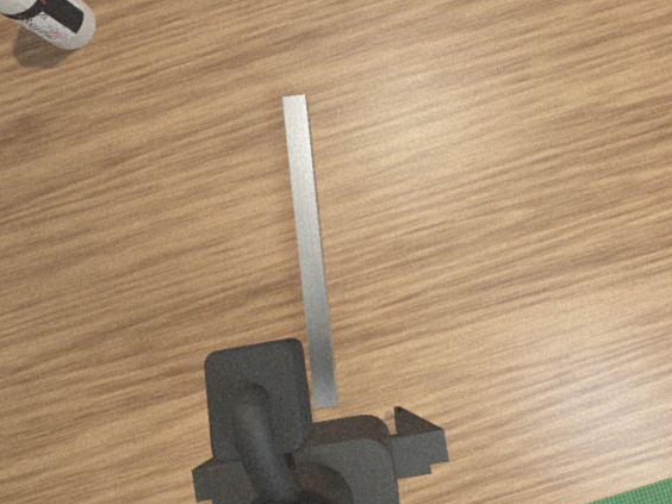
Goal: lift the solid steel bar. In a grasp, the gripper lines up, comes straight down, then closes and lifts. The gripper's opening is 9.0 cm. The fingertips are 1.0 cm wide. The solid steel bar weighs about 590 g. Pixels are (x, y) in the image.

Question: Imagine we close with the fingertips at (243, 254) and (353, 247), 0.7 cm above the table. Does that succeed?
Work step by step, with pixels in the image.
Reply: Way in: clear.
The fingers overlap it by 1.0 cm from their tips.
Width at the pads: 1.7 cm
Once gripped, the pads press on it head-on.
Weight: about 590 g
Center of mass: (311, 250), 0.0 cm horizontally from the middle of where it's gripped
The pads can hold that.
Answer: Yes
